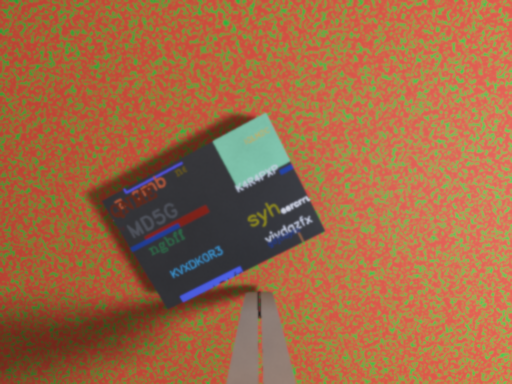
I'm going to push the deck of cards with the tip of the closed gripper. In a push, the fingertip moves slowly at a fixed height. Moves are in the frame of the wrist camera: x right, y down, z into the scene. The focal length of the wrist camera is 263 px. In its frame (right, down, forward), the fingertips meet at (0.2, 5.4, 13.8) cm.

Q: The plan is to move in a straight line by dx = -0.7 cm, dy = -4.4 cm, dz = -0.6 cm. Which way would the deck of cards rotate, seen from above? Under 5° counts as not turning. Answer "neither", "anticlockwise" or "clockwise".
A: anticlockwise
